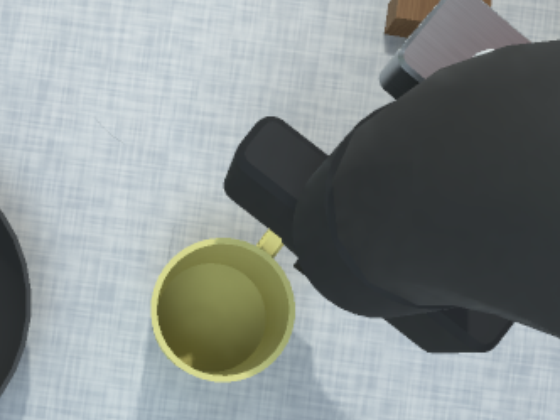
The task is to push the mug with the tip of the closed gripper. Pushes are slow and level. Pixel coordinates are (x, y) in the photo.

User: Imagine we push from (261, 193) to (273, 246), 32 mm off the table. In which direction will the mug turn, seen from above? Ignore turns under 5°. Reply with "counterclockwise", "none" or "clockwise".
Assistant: clockwise
